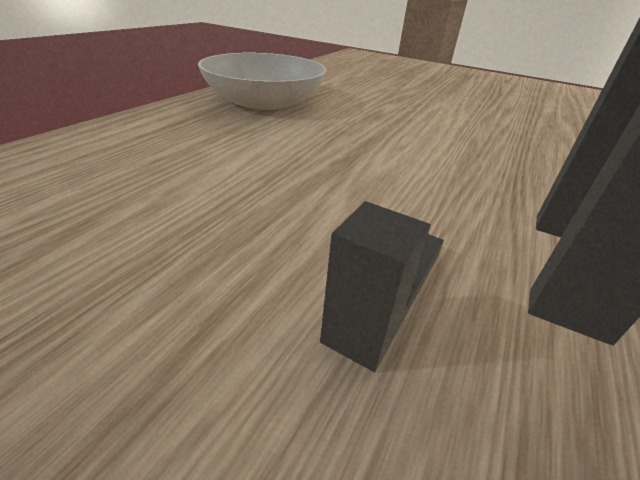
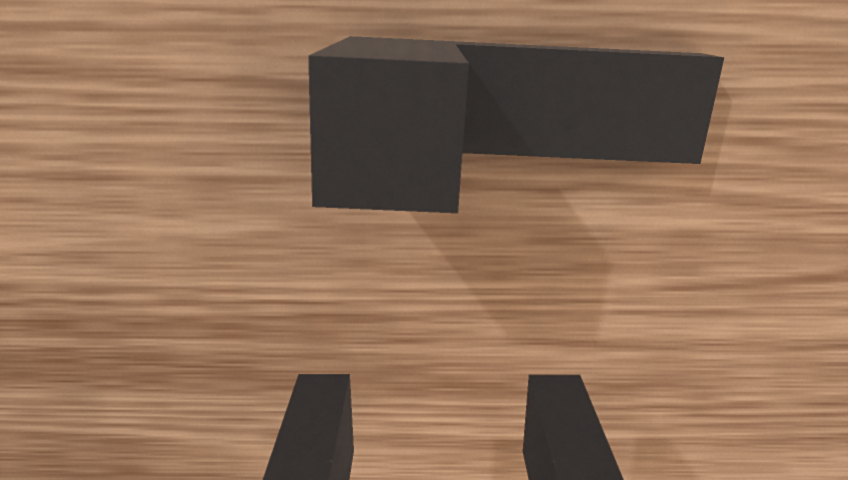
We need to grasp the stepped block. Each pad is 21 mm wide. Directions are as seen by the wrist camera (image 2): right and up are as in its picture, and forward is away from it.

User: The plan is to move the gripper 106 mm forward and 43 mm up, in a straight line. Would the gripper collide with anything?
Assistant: Yes

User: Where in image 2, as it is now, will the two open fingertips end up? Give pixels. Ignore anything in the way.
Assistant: [384, 230] and [480, 230]
